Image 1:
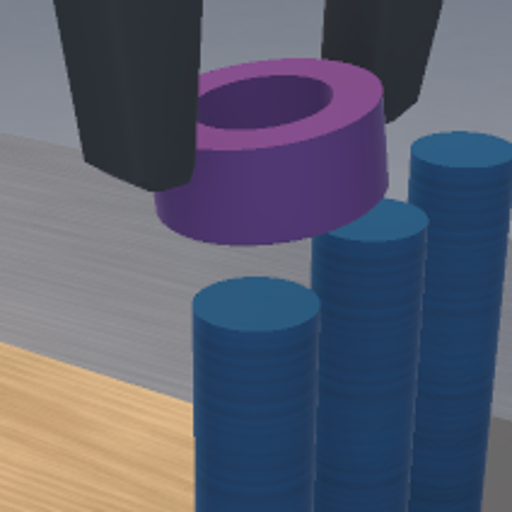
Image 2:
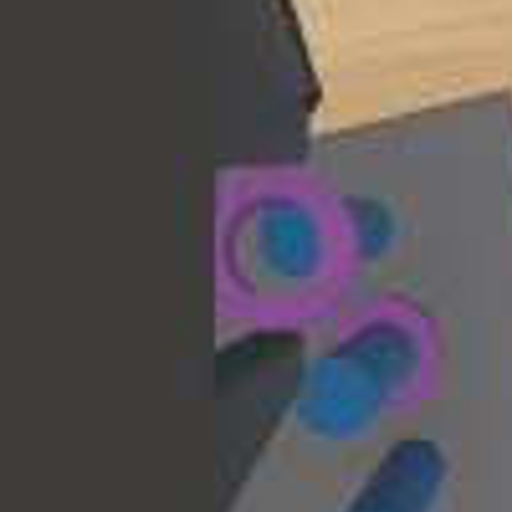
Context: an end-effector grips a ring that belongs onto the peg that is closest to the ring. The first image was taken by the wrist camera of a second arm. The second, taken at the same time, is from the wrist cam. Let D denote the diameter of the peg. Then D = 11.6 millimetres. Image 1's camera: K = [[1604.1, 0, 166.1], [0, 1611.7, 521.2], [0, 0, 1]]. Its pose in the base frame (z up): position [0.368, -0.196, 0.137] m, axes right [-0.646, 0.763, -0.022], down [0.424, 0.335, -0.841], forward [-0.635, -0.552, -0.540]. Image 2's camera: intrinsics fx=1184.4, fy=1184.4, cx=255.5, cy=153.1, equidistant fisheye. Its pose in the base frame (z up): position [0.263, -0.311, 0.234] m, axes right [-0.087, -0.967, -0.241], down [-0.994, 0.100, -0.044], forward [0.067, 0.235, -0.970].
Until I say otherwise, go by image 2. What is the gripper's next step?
Tilt the ring's tail end 3 degrees left and 6 degrees down in the image, pivoting on its leading end. Move the ring 1.7 mm up in the image. Then slide it straight on.
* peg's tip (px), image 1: (256,303)
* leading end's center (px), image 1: (271,195)
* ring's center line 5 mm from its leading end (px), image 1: (265,141)
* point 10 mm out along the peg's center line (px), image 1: (256,197)
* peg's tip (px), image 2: (298,235)
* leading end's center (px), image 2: (281,250)
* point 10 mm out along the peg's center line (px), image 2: (282,237)
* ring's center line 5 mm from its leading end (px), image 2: (275,248)
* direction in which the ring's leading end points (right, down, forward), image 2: [0.18, 0.15, 0.97]
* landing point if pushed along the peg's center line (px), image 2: (297,248)
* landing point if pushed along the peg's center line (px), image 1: (270,297)
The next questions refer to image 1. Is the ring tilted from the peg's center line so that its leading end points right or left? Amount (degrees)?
right, 7 degrees
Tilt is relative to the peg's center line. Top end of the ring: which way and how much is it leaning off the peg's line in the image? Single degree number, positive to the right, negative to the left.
-7°
